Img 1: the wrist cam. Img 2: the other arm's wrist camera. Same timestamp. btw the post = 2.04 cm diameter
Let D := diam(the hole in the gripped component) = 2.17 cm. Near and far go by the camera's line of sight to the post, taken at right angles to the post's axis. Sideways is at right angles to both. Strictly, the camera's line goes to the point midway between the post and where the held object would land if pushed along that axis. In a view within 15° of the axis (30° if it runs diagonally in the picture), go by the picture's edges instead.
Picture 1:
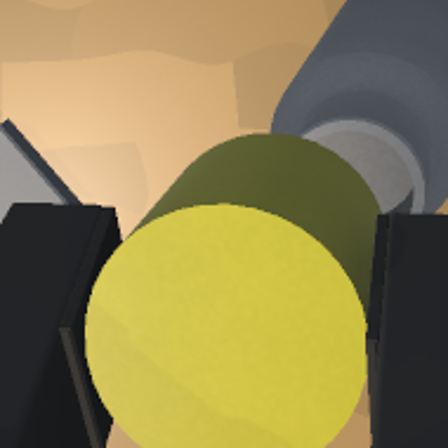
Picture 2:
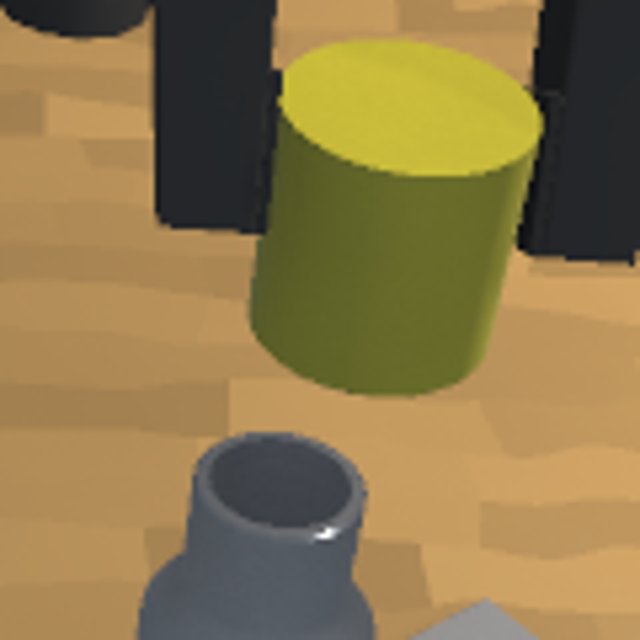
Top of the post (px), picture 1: [350, 192]
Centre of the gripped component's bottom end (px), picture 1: [272, 245]
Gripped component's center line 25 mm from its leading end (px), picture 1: [227, 338]
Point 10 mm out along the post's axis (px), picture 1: [342, 217]
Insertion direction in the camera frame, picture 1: [0.09, -0.14, 0.99]
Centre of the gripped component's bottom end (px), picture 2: [368, 324]
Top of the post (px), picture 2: [280, 482]
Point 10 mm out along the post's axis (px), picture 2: [291, 412]
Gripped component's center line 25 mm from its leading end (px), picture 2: [407, 115]
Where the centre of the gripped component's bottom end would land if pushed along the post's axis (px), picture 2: [336, 493]
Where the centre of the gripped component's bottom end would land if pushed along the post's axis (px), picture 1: [302, 181]

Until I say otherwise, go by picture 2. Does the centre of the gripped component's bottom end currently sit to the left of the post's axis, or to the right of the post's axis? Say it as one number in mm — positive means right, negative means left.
7

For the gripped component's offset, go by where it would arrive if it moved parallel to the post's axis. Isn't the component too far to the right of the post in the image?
Yes

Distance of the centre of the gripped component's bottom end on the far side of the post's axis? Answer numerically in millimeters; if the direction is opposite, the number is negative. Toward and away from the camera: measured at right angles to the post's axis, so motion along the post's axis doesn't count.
0

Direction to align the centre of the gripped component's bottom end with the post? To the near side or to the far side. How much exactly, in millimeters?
0 mm

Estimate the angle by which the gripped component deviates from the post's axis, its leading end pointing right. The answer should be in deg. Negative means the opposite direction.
0.0

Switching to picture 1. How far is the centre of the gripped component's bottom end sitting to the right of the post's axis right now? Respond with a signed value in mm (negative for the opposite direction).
-6

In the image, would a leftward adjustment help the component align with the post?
No
